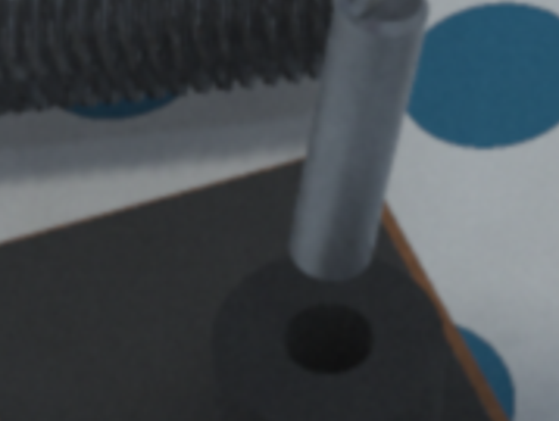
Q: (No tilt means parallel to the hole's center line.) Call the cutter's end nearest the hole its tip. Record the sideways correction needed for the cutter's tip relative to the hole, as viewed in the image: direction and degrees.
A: Right, 8°
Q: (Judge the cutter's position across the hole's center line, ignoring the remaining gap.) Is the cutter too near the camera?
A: No
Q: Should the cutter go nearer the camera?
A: Yes
